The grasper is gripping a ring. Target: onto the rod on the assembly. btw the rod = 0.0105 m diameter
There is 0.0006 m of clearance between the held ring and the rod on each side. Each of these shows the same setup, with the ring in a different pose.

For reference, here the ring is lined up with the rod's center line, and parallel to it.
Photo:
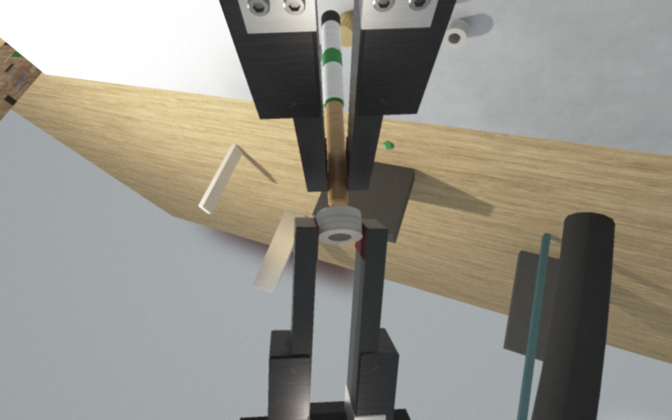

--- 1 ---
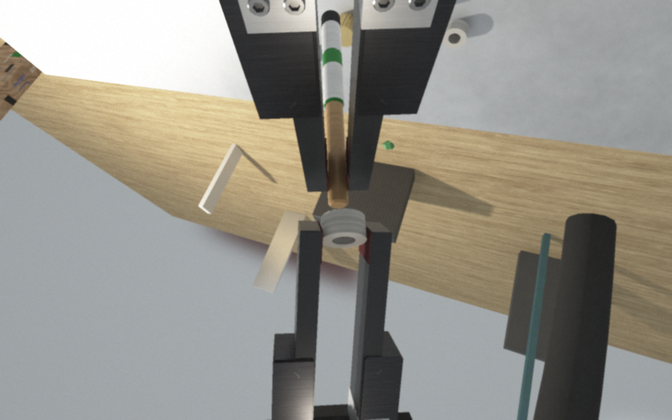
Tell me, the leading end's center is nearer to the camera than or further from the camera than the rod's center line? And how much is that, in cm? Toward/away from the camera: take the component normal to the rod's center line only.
further, 0.03 cm

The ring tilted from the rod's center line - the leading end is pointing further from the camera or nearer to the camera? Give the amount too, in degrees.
further, 2°

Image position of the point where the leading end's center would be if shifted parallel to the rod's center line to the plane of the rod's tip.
(342, 205)

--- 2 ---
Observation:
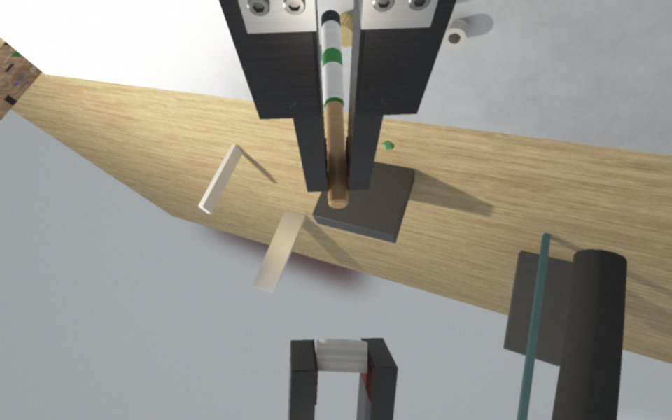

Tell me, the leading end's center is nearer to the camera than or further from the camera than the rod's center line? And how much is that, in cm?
further, 0.29 cm

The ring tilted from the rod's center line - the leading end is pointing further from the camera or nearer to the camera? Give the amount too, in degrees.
further, 1°

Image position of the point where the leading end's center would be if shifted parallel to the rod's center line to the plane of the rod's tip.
(336, 207)

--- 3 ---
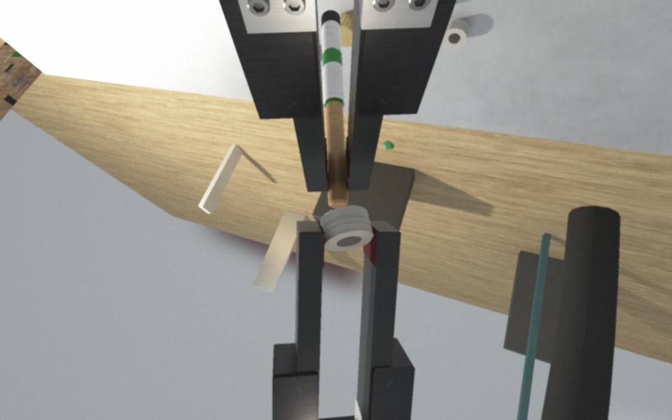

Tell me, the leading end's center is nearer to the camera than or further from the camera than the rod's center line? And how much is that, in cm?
nearer, 1.35 cm

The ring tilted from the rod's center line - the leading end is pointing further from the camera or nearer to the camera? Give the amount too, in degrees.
further, 3°

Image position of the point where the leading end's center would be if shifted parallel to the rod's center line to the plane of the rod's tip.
(342, 193)

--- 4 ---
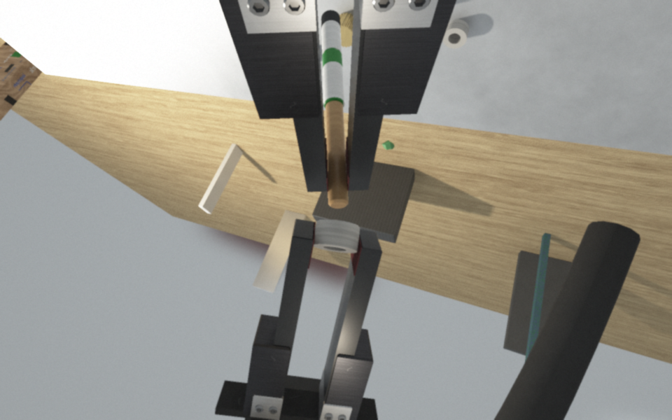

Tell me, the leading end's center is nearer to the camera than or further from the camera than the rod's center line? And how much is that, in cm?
further, 0.32 cm

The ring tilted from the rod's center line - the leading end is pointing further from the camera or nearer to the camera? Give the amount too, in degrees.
nearer, 9°

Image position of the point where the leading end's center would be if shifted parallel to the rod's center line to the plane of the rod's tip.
(337, 207)

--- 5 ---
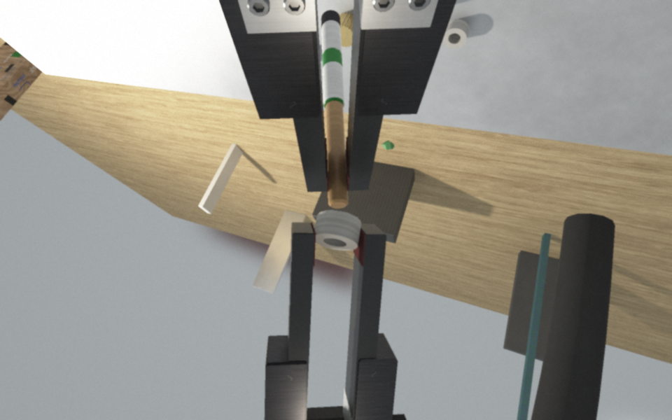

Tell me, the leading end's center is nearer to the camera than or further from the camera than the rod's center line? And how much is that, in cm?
nearer, 0.02 cm

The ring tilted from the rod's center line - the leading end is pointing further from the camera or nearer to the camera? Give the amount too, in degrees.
further, 1°

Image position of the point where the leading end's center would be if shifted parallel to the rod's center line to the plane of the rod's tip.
(338, 205)

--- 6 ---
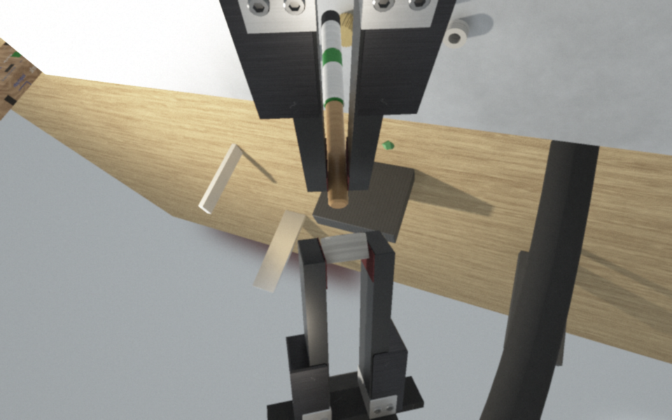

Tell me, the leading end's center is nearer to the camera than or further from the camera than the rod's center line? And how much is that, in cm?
further, 0.01 cm

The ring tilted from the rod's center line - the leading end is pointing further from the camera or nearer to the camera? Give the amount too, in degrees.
nearer, 15°

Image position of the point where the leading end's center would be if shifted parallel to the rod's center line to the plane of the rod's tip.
(341, 205)

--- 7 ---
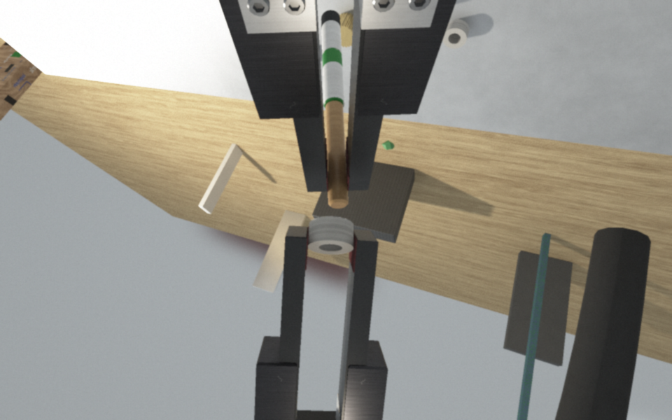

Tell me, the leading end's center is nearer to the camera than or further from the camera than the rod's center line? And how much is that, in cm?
further, 0.20 cm

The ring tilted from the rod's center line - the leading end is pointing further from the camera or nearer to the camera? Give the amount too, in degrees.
further, 1°

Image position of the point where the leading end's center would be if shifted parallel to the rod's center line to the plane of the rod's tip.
(330, 207)
